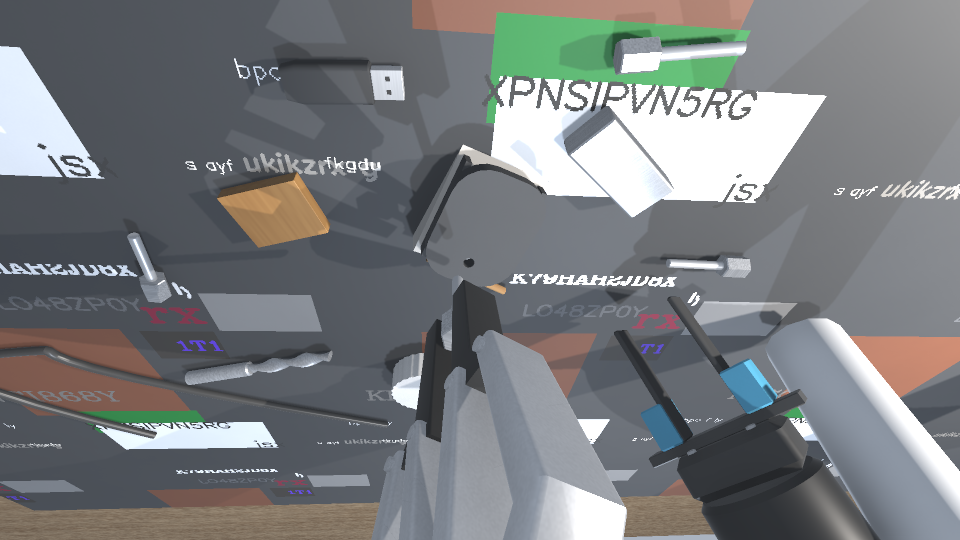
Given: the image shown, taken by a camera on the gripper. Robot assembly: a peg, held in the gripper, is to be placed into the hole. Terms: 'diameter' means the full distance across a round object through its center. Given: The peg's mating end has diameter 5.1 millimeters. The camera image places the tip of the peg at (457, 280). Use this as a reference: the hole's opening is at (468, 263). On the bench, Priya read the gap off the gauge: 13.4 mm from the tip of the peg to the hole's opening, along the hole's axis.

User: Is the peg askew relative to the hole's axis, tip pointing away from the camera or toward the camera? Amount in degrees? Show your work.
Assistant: If it were straight, the peg would be seen about 37° from end-on
It's seen about 28° from end-on
Its rear end leans 37 - 28 = 9° toward the camera, so its tip points away from the camera
Final answer: 9 degrees away
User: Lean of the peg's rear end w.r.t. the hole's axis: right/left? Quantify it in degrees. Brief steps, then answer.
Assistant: Tip at (457, 280)
10 mm back along its center line: (457, 290)
If it were straight, that would be at (460, 293)
The difference has a component of 1.8 px left
At about 2.23 px/mm, that's 1.8 / 2.23 = 0.8 mm
Its rear end leans asin(0.8 / 10) = 5° that way, so its tip points right
Final answer: 5 degrees left
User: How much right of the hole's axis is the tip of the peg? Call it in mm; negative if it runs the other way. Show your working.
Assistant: Tip at (457, 280), hole at (468, 263)
Gap along the axis ≈ 13.4 mm
Pushed straight in, it lands at (454, 264)
Its miss has a component of 14.0 px left
Scale that way ≈ 2.03 px/mm
Offset = 14.0 / 2.03 = 6.9 mm
Final answer: -6.9
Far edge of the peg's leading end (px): (458, 284)
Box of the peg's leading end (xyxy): [452, 275, 463, 284]
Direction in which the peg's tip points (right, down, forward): [-0.05, -0.45, 0.89]
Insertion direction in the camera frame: [-0.15, -0.57, 0.81]
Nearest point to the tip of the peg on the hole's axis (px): (472, 278)
